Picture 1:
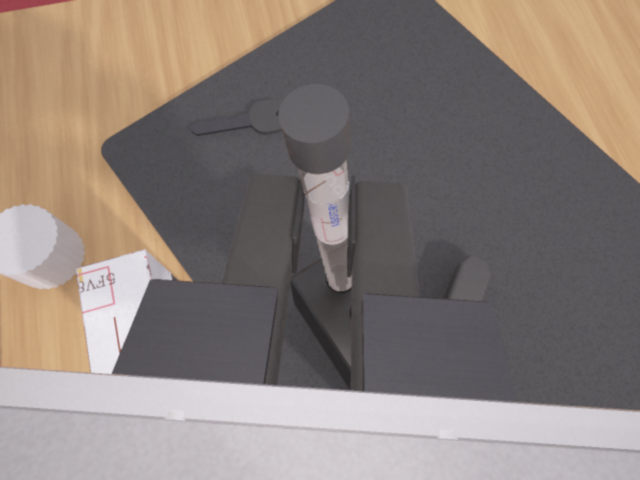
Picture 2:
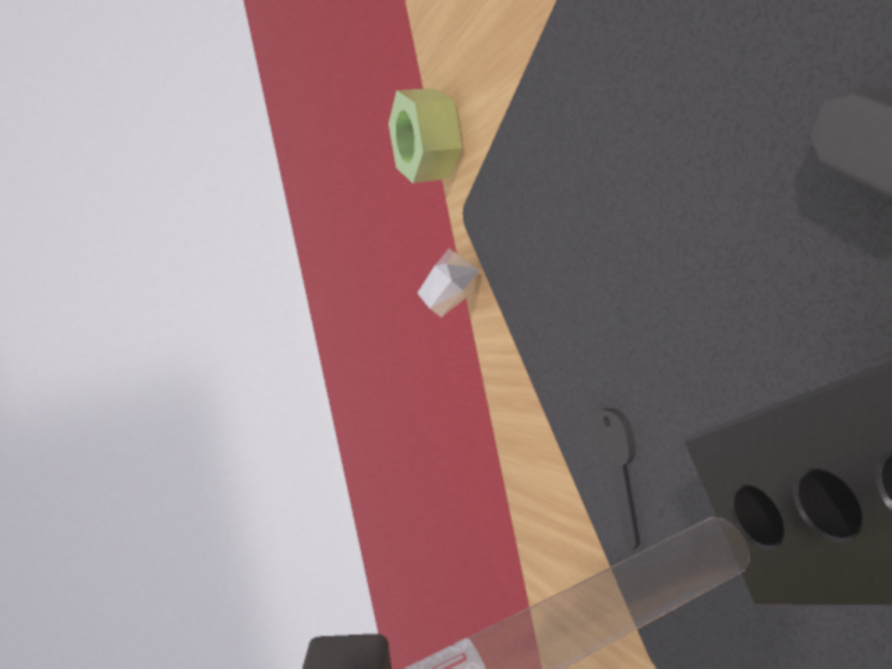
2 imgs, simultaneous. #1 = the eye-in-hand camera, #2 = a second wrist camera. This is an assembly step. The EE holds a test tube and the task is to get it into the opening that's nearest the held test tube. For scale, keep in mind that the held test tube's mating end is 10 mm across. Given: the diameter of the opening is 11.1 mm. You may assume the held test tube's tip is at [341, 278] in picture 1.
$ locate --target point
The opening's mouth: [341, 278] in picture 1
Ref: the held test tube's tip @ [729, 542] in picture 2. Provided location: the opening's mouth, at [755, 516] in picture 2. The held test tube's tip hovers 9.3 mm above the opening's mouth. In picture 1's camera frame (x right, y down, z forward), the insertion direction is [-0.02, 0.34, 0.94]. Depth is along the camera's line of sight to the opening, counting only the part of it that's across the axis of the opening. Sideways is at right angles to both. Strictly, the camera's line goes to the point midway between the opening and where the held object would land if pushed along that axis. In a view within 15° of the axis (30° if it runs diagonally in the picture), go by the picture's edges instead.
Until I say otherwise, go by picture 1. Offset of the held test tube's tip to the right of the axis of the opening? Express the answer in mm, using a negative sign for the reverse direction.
-0.5
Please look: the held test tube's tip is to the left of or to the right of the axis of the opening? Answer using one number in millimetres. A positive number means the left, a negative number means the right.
0.5
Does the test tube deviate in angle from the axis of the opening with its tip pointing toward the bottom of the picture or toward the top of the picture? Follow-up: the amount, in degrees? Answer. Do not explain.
Down, 2°
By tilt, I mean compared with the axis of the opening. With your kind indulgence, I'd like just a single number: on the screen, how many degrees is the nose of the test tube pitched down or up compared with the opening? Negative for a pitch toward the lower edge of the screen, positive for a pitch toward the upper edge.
-2°
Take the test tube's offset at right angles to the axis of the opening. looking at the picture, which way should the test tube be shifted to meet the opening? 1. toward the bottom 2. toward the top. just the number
2
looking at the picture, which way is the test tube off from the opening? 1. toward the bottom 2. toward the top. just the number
1
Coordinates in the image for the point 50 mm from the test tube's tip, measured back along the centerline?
[332, 226]
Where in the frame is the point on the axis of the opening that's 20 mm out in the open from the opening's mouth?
[344, 263]
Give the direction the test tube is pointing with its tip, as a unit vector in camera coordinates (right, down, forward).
[0.08, 0.37, 0.93]
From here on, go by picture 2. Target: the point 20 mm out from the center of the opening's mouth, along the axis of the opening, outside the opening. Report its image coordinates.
[671, 552]
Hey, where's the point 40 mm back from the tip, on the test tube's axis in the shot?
[533, 644]
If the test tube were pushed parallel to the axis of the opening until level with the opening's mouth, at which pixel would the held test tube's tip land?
[767, 525]
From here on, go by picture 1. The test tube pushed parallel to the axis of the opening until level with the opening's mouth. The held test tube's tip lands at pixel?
[339, 284]
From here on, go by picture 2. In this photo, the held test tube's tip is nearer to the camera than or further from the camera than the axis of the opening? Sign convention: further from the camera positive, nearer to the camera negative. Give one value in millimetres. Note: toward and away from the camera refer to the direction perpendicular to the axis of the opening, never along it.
-1.6
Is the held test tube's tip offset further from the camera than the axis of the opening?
No
